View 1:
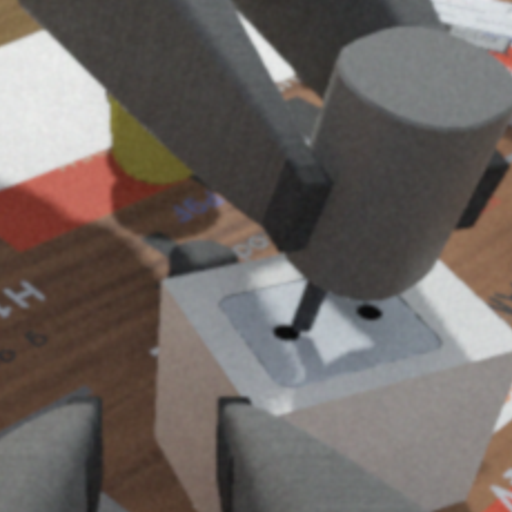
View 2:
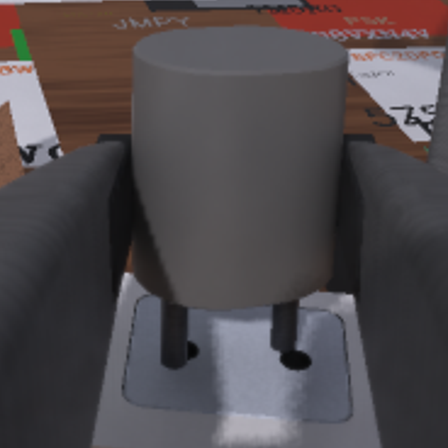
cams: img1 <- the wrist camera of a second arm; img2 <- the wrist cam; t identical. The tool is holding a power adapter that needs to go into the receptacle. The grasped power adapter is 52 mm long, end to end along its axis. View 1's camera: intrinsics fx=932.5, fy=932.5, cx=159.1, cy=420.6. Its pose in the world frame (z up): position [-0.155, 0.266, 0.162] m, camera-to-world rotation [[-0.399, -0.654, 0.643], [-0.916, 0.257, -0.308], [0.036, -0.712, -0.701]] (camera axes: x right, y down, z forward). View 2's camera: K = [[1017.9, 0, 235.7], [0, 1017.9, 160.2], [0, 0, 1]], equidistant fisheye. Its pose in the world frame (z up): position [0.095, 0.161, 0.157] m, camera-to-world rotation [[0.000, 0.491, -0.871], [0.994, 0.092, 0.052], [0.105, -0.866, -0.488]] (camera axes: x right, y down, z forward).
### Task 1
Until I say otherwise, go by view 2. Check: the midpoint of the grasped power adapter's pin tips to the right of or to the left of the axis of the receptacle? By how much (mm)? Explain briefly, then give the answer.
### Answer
Leading end at [229, 355], receptacle at [239, 355]
Gap along the axis ≈ 1.5 mm
Pushed straight in, it lands at [228, 362]
Its miss has a component of 9.8 px left
Scale that way ≈ 6.01 px/mm
Offset = 9.8 / 6.01 = 1.6 mm
So: Left, 1.6 mm
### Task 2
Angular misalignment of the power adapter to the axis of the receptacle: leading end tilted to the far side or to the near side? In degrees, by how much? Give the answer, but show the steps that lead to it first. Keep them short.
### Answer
If it were straight, the power adapter would be seen about 50° from end-on
It's seen about 58° from end-on
Its tail end leans 58 - 50 = 8° to the far side, so its leading end points to the near side
So: Near side, 8°
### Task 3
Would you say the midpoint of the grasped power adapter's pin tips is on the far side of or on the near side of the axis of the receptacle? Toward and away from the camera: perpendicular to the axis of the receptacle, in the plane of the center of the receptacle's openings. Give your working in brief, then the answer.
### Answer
View 2: leading end at [229, 355], receptacle at [239, 355]
View 1: leading end at [332, 308], receptacle at [328, 322]
Let g be the gap along the axis, d the offset away from view 2's camera, and s the offset to the right in view 2
s ≈ -1.6 mm
In view 2 it looks -0.4 mm out along the axis: 0.77 g + 0.64 d = -0.4
In view 1 it looks 2.9 mm out along the axis: 0.8 g - 0.51 d - 0.33 s = 2.9
Solving: g = 1.5 mm, d = -2.4 mm
So: Near side
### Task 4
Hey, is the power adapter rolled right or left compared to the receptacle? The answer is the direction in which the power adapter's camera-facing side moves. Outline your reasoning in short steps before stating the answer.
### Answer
Across its leading end, its midline runs from [161, 365] to [294, 345]
Matched to the receptacle, that would run from [159, 353] to [299, 358]
So it's rolled about 20° right
So: Right
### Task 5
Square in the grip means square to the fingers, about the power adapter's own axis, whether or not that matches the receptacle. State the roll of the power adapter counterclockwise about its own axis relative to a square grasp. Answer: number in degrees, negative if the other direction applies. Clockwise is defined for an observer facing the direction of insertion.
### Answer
20
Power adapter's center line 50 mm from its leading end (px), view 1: [426, 85]
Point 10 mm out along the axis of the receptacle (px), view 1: [337, 281]
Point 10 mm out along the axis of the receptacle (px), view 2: [246, 308]
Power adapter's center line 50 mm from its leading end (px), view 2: [241, 60]
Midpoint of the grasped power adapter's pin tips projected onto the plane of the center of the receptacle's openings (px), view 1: [330, 314]
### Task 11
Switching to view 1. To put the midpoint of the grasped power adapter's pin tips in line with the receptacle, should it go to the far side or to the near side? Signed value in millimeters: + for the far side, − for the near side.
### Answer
-2.8
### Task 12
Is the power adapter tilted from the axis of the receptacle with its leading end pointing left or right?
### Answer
Left
